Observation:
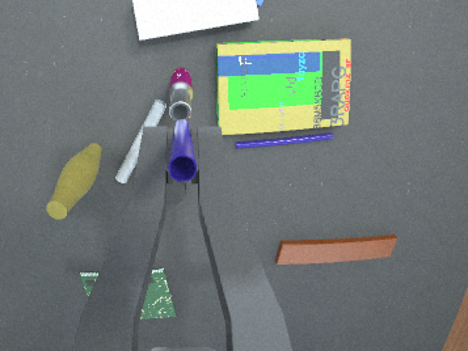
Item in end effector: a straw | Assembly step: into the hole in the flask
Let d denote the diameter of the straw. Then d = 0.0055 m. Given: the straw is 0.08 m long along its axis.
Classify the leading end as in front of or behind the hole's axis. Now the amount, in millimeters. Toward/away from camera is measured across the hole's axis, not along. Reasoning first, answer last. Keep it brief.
Leading end at (182, 125), hole at (180, 112)
Gap along the axis ≈ 25.5 mm
Pushed straight in, it lands at (182, 109)
Its miss has a component of 2.6 px toward the viewer
Scale that way ≈ 2.0 px/mm
Offset = 2.6 / 2.0 = 1.3 mm
Answer: 1.3 mm in front
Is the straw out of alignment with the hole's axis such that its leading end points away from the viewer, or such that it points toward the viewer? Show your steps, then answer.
Leading end at (182, 125)
50 mm back along its center line: (182, 144)
If it were straight, that would be at (181, 178)
The difference has a component of 33.0 px toward the viewer
At about 3.26 px/mm, that's 33.0 / 3.26 = 10.1 mm
Its back end leans asin(10.1 / 50) = 12° that way, so its leading end points away from the viewer
Answer: away
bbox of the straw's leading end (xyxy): [175, 119, 188, 132]
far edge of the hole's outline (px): (180, 119)
